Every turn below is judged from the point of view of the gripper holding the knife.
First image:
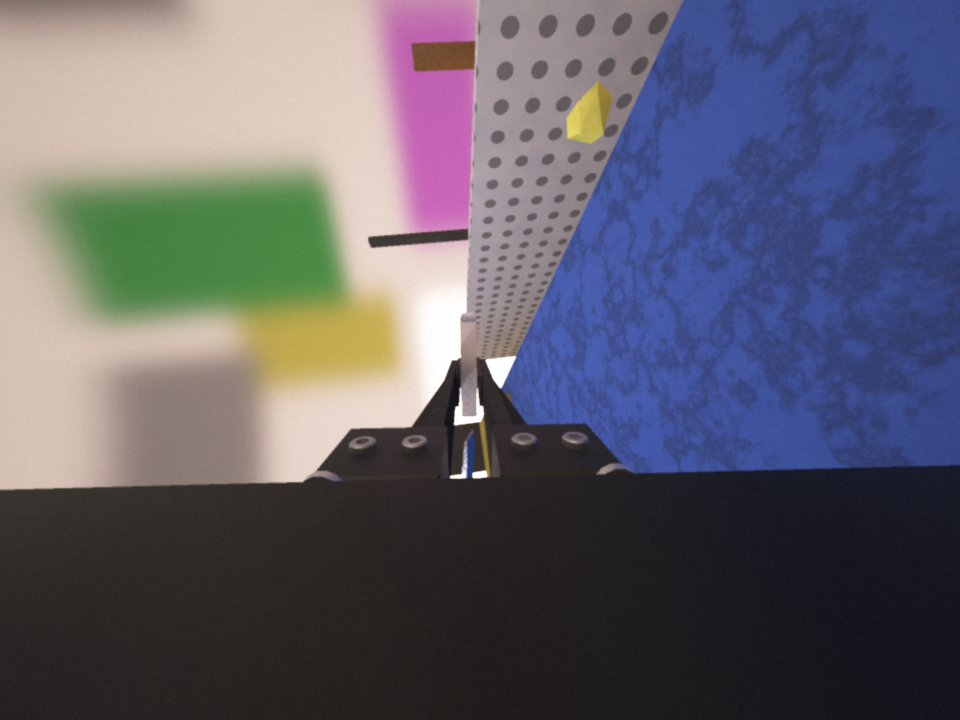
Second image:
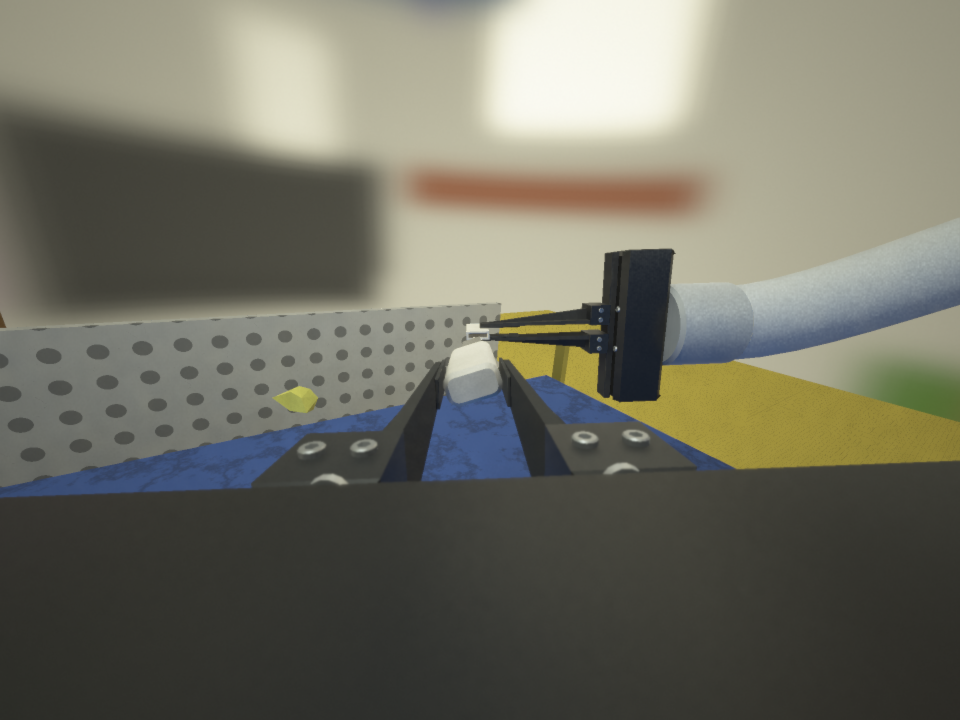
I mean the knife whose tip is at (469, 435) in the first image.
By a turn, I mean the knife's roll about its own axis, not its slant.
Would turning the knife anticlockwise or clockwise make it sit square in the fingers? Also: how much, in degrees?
Clockwise, 16 degrees
